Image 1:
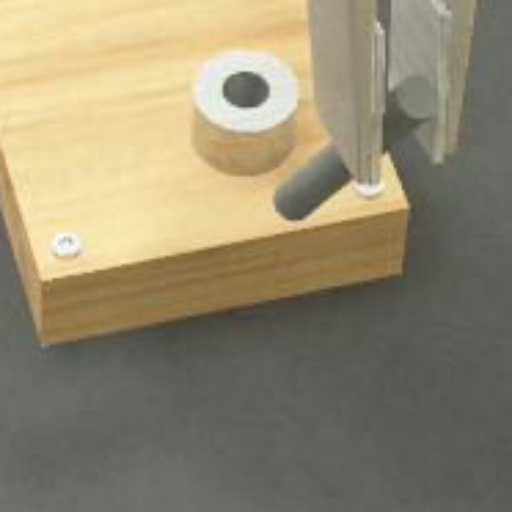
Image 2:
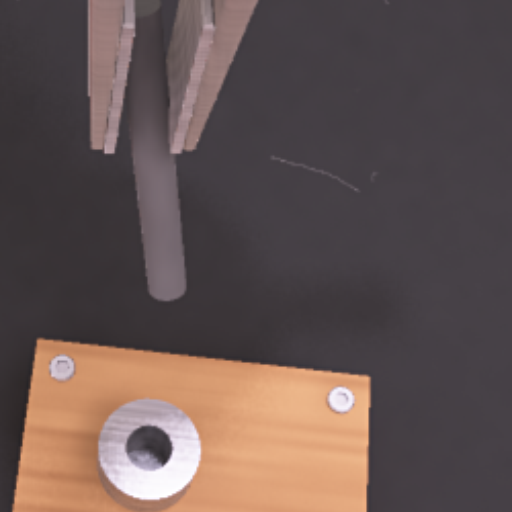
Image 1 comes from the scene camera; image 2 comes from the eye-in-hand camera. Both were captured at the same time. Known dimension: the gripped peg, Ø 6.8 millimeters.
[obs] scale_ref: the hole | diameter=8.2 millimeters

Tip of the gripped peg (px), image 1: [292, 200]
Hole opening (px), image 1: [246, 90]
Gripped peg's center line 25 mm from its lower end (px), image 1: [345, 158]
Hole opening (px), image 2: [149, 448]
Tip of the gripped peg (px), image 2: [167, 287]
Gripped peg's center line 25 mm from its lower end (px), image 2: [156, 178]
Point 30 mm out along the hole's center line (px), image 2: [159, 399]
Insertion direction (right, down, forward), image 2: [-0.01, 0.39, 0.92]
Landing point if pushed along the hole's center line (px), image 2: [165, 297]
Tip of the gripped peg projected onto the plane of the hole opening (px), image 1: [291, 220]

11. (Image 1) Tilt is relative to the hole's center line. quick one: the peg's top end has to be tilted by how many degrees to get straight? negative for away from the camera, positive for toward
-20°

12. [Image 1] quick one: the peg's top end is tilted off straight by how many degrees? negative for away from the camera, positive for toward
+20°

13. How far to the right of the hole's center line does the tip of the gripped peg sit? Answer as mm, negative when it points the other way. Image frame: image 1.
9.1

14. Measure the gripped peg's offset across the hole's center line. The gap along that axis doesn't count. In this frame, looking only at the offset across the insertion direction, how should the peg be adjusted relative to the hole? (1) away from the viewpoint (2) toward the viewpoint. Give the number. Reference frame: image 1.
1

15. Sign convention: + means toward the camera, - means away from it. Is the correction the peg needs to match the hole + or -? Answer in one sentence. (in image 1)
The correction is -.

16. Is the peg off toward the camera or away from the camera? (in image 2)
away from the camera

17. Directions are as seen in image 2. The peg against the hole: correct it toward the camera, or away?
toward the camera
